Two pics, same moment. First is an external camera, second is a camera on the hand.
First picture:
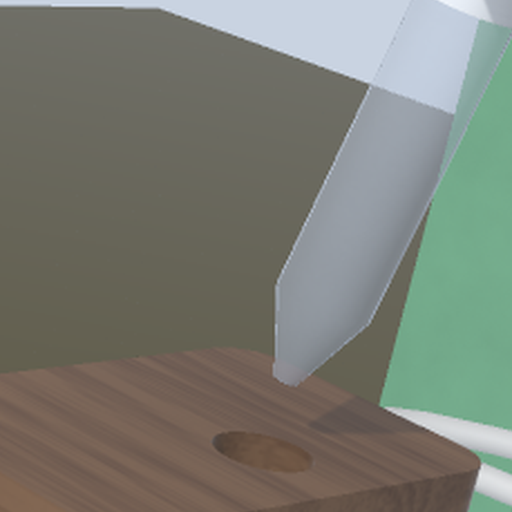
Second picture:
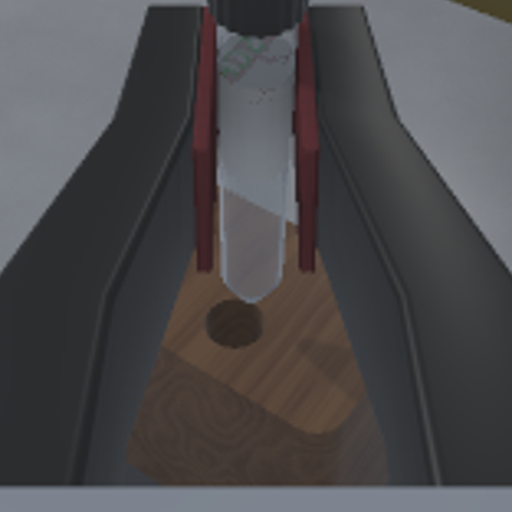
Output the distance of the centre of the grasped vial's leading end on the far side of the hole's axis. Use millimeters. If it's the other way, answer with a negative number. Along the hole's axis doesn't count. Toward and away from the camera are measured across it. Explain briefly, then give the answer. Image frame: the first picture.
The first picture: tip at (285, 380), hole at (263, 451)
The second picture: tip at (251, 297), hole at (234, 323)
Let g be the gap along the axis, d the offset away from the first picture's camera, and s the offset to the right in the first picture
s ≈ 0.6 mm
In the first picture it looks 8.7 mm out along the axis: 0.94 g + 0.33 d = 8.7
In the second picture it looks 3.2 mm across the axis (right is positive): 1.0 d + 0.03 s = 3.2
Solving: g = 8.1 mm, d = 3.2 mm
Answer: 3.2
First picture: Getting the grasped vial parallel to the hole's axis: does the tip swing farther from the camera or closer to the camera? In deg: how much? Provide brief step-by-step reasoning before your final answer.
If it were straight, the grasped vial would be seen about 73° from end-on
It's seen about 73° from end-on
Its tail end leans 73 - 73 = 0°
Answer: 0°
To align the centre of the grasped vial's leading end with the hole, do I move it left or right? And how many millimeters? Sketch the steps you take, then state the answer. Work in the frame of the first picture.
Tip at (285, 380), hole at (263, 451)
Gap along the axis ≈ 8.1 mm
Pushed straight in, it lands at (269, 444)
Its miss has a component of 4.9 px right
Scale that way ≈ 8.79 px/mm
Offset = 4.9 / 8.79 = 0.6 mm
Answer: left, 0.6 mm
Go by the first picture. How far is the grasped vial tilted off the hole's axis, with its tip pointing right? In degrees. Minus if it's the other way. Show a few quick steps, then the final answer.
Tip at (285, 380)
30 mm back along its center line: (399, 145)
If it were straight, that would be at (346, 129)
The difference has a component of 55.2 px right
At about 9.25 px/mm, that's 55.2 / 9.25 = 6.0 mm
Its tail end leans asin(6.0 / 30) = 12° that way, so its tip points left
Answer: -12
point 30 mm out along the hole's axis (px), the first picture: (323, 203)
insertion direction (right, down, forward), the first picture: [-0.15, 0.92, 0.36]
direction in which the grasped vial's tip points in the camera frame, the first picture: [-0.33, 0.86, 0.39]
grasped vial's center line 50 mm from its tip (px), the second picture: (254, 141)
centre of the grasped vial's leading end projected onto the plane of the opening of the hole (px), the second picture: (251, 324)
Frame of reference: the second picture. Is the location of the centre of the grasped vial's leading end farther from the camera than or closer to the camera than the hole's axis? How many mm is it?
closer, 0.4 mm
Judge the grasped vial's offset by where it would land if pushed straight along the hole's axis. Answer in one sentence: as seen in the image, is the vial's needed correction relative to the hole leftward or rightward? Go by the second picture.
Its needed correction is leftward.
